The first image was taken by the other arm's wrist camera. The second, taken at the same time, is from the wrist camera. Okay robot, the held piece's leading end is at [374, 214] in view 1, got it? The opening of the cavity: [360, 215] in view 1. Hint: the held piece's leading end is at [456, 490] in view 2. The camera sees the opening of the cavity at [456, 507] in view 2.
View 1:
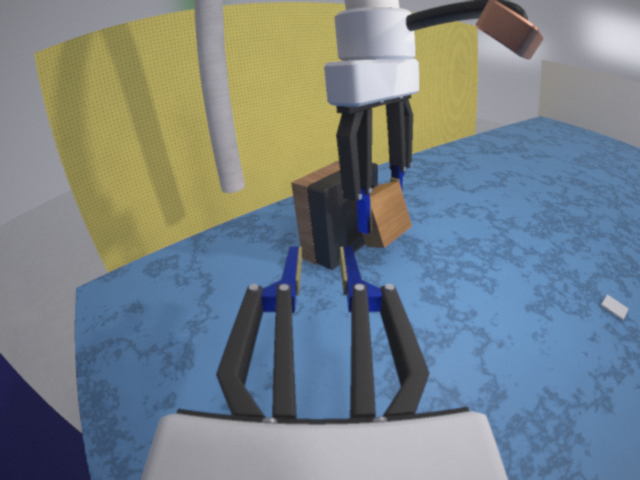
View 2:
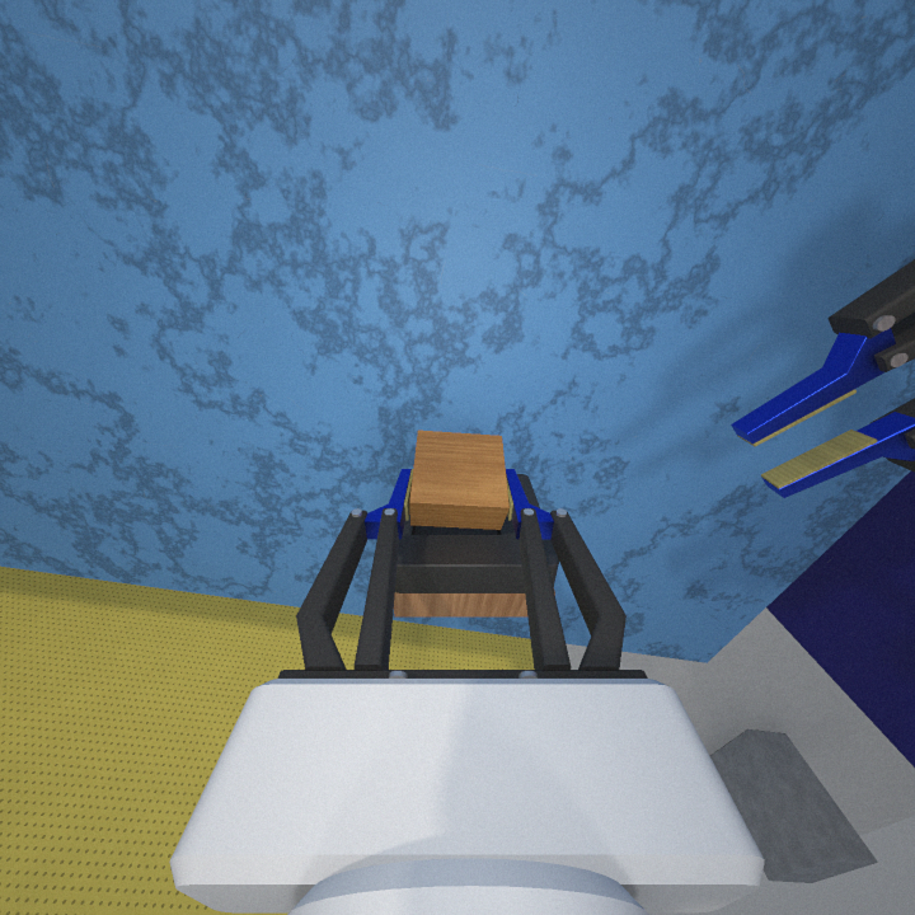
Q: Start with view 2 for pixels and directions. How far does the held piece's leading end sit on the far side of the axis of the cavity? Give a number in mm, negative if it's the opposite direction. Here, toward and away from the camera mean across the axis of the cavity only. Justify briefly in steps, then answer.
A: View 2: leading end at [456, 490], cavity at [456, 507]
View 1: leading end at [374, 214], cavity at [360, 215]
Let g be the gap along the axis, d the offset away from view 2's camera, and s the offset to the right in view 2
s ≈ 0.2 mm
In view 2 it looks 10.1 mm out along the axis: 0.8 g + 0.61 d = 10.1
In view 1 it looks -4.7 mm across the axis (down is positive): 0.84 d + 0.54 s = -4.7
Solving: g = 17.0 mm, d = -5.7 mm
=> -5.7

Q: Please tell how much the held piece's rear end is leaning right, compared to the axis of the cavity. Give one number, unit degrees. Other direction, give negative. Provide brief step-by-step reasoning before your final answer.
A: Leading end at [456, 490]
20 mm back along its center line: [459, 469]
If it were straight, that would be at [456, 460]
The difference has a component of 3.0 px right
At about 1.81 px/mm, that's 3.0 / 1.81 = 1.7 mm
Its rear end leans asin(1.7 / 20) = 5° that way, so its leading end points left
=> 5

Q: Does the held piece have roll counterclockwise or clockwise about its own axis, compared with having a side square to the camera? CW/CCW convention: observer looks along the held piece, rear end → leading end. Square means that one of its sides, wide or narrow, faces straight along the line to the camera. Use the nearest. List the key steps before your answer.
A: Across its leading end, its midline runs from [414, 488] to [497, 492]
Square to the camera, that would run from [415, 484] to [497, 496]
So it's rolled about 6° counterclockwise
=> Counterclockwise

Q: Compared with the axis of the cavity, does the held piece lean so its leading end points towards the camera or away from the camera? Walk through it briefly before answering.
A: If it were straight, the held piece would be seen about 56° from end-on
It's seen about 35° from end-on
Its rear end leans 56 - 35 = 21° towards the camera, so its leading end points away from the camera
=> Away

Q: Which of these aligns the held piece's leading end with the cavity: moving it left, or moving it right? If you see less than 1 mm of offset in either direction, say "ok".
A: ok

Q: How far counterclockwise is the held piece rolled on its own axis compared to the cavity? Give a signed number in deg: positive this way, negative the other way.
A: 0
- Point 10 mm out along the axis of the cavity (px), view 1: [368, 217]
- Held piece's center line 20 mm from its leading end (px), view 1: [389, 213]
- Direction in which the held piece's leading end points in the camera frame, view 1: [-0.60, -0.02, 0.80]
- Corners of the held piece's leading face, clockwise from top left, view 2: [418, 456], [495, 460], [500, 530], [410, 525]
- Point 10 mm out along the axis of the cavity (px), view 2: [456, 494]
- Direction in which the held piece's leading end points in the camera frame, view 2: [-0.08, 0.62, 0.78]
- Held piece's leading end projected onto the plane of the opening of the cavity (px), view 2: [456, 513]
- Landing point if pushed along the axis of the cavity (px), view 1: [360, 210]

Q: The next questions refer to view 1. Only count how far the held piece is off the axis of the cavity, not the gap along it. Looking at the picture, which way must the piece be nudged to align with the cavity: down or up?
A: Down

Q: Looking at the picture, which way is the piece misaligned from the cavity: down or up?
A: Up
